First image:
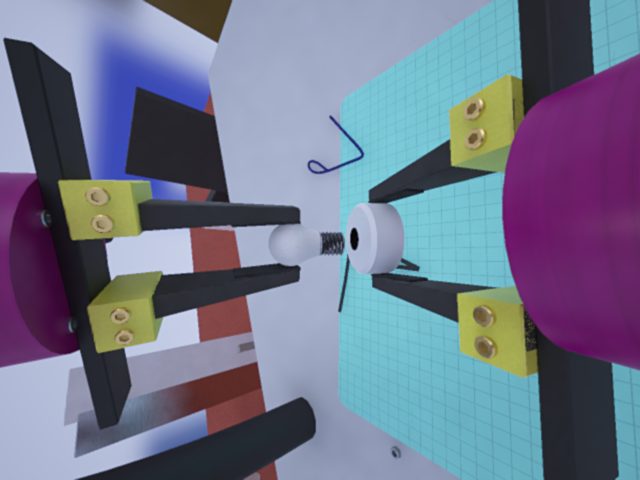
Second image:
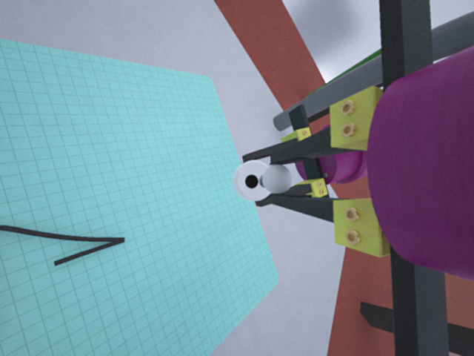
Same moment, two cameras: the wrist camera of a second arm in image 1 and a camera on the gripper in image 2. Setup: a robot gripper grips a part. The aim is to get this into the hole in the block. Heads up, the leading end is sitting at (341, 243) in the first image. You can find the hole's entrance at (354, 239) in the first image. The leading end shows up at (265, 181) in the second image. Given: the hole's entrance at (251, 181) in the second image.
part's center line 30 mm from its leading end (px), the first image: (280, 243)
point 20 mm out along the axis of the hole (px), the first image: (318, 239)
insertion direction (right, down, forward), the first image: [0.97, -0.03, 0.24]
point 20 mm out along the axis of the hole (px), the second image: (259, 180)
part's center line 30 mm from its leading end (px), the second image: (280, 178)
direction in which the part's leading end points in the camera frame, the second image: [-0.18, 0.06, 0.98]
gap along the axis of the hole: 10.0 mm
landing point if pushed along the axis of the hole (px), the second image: (261, 181)
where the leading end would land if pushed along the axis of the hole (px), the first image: (360, 243)
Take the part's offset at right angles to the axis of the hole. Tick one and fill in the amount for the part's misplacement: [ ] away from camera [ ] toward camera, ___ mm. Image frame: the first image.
Toward camera, 8.5 mm
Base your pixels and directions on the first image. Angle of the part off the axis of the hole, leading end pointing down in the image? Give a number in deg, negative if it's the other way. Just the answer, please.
1
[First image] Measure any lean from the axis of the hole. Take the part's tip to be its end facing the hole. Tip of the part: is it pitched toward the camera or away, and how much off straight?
Toward, 2°
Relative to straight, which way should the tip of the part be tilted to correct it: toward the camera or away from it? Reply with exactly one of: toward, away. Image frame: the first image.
away
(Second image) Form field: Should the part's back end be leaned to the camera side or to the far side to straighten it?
The back end should be leaned 3° to the far side.
